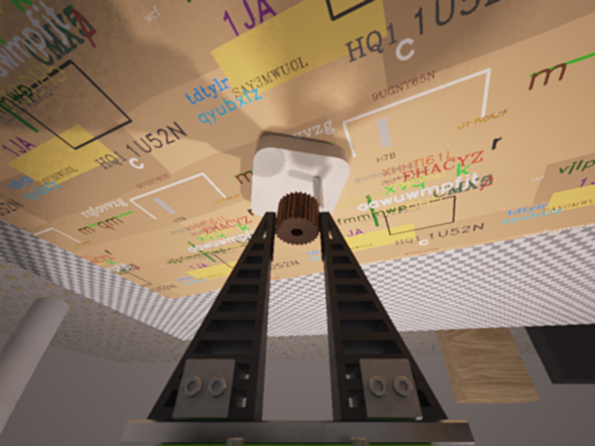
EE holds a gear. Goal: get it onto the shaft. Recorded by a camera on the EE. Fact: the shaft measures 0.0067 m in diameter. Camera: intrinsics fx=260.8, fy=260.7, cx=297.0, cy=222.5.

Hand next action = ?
Tilt the gear's rear end 4 degrees to the far side, pivoting on its leading end. Shift the gear 12 mm right and 7 mm to the far side. Then push it straight on.
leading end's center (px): (298, 206)
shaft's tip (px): (318, 208)
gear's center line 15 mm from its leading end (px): (297, 225)
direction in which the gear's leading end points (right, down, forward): [0.05, -0.75, 0.66]
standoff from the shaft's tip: 4 mm
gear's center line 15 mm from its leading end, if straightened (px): (298, 226)
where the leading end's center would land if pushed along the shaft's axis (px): (298, 201)
